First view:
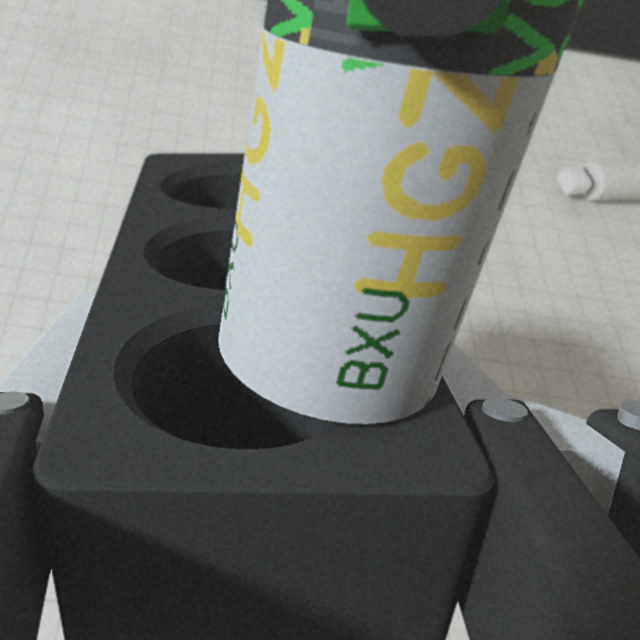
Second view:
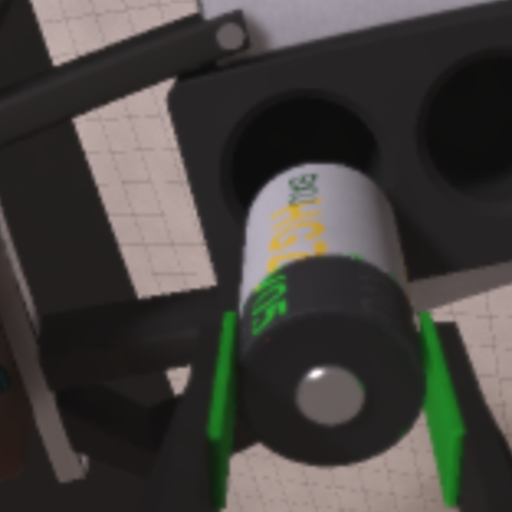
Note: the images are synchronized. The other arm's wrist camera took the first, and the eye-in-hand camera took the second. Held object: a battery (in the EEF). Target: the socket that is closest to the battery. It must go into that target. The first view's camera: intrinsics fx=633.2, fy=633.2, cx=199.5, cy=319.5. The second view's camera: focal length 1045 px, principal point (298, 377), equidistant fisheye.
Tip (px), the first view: (325, 353)
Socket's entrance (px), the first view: (240, 364)
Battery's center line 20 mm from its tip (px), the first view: (365, 195)
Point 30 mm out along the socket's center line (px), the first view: (247, 108)
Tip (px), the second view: (321, 231)
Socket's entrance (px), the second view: (307, 174)
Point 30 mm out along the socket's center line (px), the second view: (309, 230)
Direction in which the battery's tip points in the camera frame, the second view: [-0.01, -0.55, 0.83]
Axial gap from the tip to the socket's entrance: 0.0015 m
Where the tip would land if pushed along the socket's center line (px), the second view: (321, 228)
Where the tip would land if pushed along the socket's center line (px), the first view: (324, 364)
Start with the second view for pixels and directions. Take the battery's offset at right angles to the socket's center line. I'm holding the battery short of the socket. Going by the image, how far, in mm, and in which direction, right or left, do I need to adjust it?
1.9 mm, left
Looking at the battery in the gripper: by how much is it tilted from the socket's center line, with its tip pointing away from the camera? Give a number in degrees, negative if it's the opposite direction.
-6.5
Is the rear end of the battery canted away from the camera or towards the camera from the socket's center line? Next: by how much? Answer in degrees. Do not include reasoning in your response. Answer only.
6.5° away
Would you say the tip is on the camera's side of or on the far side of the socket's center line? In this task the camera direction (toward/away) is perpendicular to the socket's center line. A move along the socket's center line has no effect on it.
Far side
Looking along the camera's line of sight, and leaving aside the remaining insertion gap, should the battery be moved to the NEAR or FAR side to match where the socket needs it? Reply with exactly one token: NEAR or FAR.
NEAR
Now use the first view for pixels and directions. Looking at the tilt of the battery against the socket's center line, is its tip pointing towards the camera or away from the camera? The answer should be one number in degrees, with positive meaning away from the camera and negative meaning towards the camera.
0.5
